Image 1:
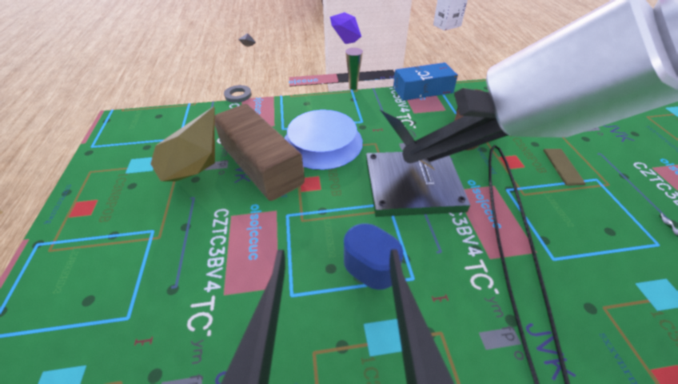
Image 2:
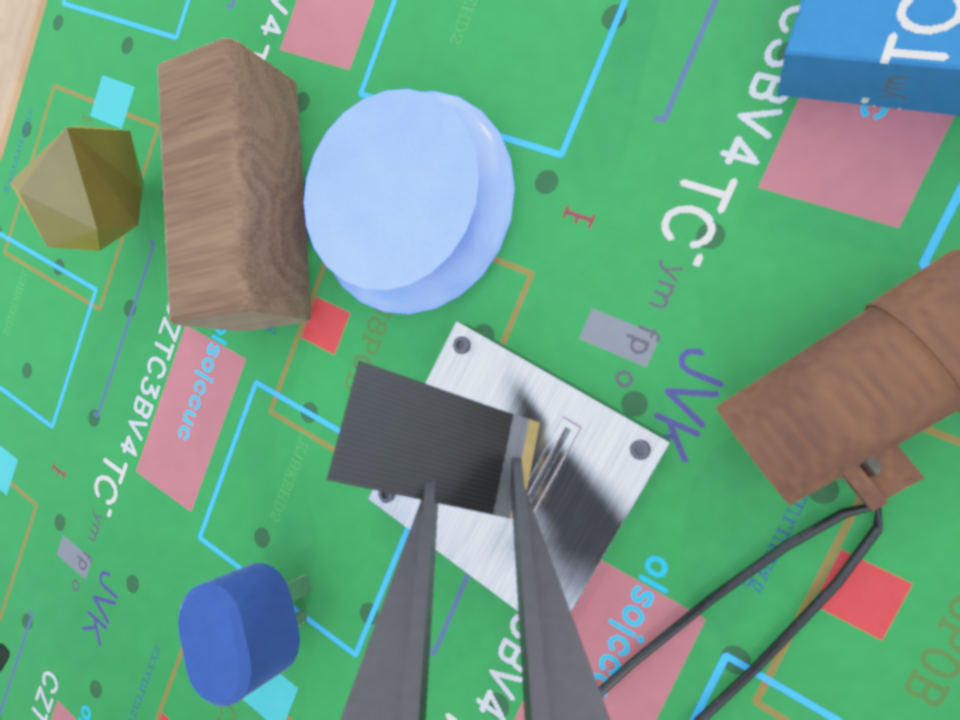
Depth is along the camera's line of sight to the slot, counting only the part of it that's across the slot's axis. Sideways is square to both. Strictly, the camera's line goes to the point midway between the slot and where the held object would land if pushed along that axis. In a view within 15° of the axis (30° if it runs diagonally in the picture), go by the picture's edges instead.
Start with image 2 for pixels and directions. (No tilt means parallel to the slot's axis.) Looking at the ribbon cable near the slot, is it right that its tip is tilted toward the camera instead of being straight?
Yes
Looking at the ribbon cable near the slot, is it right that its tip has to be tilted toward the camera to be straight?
No
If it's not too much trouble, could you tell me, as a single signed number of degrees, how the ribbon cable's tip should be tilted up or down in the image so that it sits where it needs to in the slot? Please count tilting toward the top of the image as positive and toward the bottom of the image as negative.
+29°
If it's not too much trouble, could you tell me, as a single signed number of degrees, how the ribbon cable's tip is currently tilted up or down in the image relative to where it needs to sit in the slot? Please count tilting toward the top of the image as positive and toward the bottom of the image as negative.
-29°
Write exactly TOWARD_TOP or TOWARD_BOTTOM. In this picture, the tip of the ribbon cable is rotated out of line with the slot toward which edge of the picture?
TOWARD_BOTTOM
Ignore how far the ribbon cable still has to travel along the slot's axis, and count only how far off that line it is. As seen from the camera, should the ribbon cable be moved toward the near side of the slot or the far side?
near
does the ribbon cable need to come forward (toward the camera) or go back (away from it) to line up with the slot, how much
forward, 1.5 mm
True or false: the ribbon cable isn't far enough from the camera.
False
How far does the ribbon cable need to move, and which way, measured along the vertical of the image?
2.0 mm toward the bottom
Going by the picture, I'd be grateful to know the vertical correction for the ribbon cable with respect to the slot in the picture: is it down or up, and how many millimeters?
Down, 2.0 mm
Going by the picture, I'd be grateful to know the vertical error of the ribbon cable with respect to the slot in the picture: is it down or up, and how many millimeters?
Up, 2.0 mm
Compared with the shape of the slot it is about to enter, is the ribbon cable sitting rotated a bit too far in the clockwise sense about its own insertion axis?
No
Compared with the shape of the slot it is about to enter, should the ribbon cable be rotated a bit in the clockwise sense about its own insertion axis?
Yes
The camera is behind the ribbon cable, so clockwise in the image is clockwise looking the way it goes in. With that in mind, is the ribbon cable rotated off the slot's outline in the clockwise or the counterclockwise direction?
It's rotated off in the counterclockwise direction.
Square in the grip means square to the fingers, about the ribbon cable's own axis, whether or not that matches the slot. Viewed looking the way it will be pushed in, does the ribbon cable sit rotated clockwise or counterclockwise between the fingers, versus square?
clockwise
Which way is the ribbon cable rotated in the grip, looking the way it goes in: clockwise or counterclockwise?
clockwise
